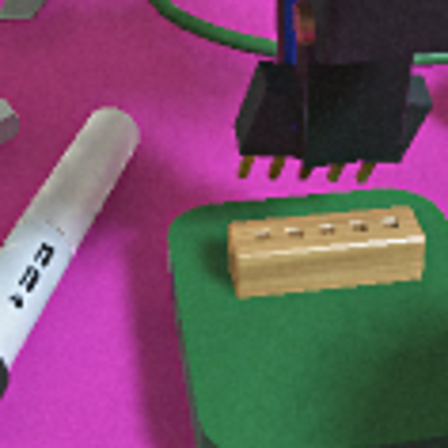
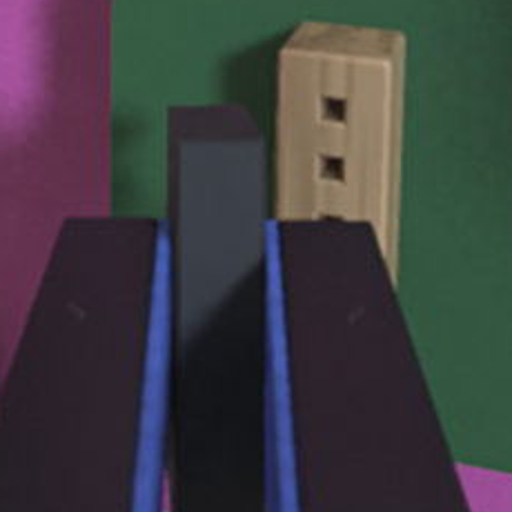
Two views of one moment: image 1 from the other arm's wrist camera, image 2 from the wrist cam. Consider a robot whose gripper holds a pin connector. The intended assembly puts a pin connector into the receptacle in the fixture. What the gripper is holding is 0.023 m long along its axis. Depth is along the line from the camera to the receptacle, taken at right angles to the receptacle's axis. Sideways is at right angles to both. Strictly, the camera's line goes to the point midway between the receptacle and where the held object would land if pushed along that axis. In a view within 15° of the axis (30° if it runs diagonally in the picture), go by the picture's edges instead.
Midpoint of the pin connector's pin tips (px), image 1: [302, 177]
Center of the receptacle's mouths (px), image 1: [326, 229]
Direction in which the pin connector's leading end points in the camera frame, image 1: [-0.31, 0.57, 0.76]
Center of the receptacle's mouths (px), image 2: [327, 228]
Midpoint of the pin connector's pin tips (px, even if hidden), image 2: [198, 251]
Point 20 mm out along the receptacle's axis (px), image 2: [269, 356]
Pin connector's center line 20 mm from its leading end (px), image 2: [217, 330]
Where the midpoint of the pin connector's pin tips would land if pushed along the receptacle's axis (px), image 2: [210, 232]
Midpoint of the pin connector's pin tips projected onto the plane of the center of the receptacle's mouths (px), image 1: [301, 195]
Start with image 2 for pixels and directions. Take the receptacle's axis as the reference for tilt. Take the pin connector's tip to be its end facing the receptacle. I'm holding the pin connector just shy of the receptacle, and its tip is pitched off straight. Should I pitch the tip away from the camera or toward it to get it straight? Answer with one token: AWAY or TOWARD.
TOWARD
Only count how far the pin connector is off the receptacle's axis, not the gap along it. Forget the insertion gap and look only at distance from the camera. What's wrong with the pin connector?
Too far from the camera.
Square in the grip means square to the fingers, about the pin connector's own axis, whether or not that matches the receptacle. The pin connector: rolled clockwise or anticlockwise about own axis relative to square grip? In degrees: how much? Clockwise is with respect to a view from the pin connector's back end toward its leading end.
Anticlockwise, 1 degree
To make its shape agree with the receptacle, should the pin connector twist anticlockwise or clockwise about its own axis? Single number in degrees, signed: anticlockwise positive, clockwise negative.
-2
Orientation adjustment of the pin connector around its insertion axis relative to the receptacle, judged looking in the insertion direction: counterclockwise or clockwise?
clockwise
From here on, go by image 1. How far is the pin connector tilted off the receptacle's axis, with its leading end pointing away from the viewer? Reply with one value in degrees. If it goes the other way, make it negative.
18
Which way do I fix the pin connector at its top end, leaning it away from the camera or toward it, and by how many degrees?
Away from the camera, 18°
